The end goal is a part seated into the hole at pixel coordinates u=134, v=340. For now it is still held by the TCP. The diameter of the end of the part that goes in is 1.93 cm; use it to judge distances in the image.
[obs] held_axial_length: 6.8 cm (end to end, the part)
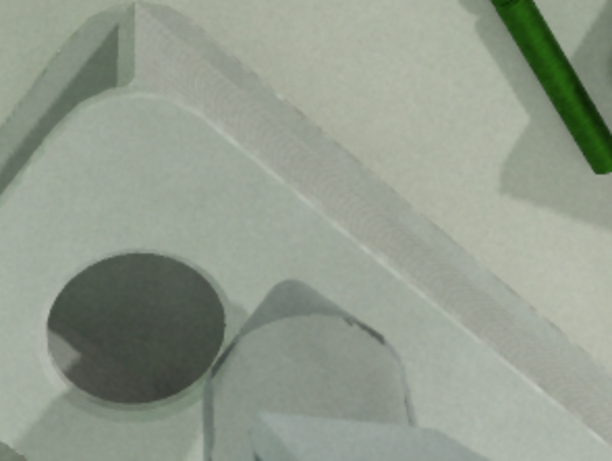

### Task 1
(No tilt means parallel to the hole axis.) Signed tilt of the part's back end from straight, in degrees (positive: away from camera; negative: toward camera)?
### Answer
+5°
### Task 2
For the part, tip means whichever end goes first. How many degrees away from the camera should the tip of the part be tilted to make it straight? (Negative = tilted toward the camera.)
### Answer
5°
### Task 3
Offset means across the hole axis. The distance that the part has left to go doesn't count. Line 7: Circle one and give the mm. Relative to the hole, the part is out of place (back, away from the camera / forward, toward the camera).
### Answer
Forward, toward the camera, 6.8 mm
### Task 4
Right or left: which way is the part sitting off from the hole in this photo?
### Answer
right
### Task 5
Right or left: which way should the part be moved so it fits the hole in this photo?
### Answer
left
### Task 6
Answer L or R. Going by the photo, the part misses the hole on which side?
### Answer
R
